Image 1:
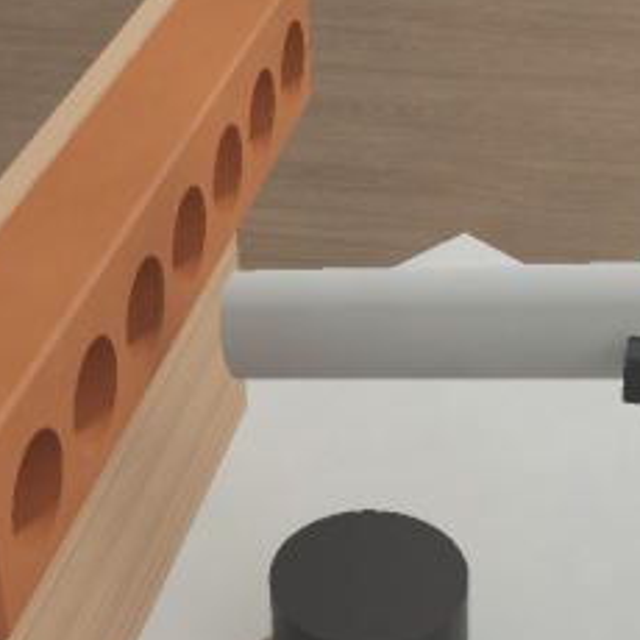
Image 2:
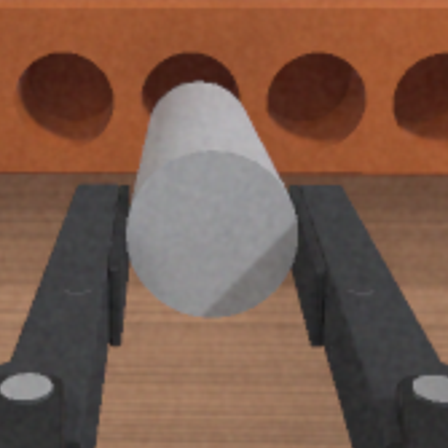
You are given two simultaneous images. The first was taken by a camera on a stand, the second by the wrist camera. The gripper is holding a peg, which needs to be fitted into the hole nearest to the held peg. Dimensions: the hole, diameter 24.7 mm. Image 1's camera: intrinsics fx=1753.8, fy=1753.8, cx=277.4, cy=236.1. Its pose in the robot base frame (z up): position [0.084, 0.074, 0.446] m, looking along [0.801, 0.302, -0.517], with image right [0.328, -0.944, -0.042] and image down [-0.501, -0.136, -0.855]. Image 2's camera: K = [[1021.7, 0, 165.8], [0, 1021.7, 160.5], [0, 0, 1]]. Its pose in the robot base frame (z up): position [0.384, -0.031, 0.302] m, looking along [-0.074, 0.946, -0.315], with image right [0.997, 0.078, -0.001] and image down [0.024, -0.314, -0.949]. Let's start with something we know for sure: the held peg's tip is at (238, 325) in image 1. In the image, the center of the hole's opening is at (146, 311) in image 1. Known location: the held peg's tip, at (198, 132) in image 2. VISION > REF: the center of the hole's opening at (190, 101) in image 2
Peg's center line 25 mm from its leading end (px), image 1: (350, 323)
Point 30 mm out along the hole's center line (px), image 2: (192, 136)
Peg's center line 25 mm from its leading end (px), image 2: (201, 150)
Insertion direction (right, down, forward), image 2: [0.01, -0.31, 0.95]
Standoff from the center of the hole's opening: 20.3 mm
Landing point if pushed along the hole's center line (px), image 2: (197, 109)
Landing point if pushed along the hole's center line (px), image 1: (149, 314)

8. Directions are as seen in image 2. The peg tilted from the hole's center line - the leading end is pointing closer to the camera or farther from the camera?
Farther

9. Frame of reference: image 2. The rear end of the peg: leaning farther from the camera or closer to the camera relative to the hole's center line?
Closer

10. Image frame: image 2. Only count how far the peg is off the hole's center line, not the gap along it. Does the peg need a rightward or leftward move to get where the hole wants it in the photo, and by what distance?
Leftward, 1.6 mm

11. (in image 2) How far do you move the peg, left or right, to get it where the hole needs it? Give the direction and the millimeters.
1.6 mm left

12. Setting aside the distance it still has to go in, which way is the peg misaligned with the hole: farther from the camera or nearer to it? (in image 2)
Farther

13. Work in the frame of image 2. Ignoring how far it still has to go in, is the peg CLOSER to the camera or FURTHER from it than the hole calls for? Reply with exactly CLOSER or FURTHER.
FURTHER

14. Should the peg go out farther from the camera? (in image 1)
No

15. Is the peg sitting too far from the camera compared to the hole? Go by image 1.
Yes
